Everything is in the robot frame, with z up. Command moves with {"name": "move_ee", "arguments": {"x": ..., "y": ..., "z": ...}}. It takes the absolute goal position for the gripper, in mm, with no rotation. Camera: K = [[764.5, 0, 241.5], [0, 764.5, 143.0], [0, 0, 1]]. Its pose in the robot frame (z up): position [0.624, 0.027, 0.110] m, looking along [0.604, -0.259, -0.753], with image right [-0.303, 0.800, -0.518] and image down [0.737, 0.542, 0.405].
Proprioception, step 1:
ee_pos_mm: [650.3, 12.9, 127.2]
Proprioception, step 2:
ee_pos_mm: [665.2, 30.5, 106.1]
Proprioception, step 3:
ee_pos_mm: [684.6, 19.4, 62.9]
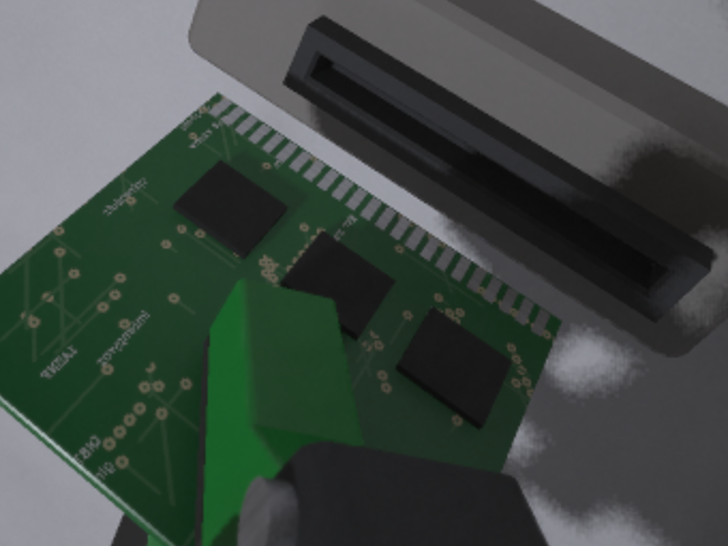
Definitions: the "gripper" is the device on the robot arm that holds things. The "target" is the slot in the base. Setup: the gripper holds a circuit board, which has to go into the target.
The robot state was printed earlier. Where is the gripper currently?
[684.6, 19.4, 62.9]
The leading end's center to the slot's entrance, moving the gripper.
{"name": "move_ee", "arguments": {"x": 681.9, "y": 26.3, "z": 48.8}}
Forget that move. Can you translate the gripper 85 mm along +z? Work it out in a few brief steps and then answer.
Now at [684.6, 19.4, 62.9]
Move by [0.0, 0.0, 85.0]
x: 684.6 + 0.0 = 684.6
y: 19.4 + 0.0 = 19.4
z: 62.9 + 85.0 = 147.9
Answer: {"name": "move_ee", "arguments": {"x": 684.6, "y": 19.4, "z": 147.9}}
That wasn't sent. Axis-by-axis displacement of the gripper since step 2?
[19.4, -11.1, -43.2]
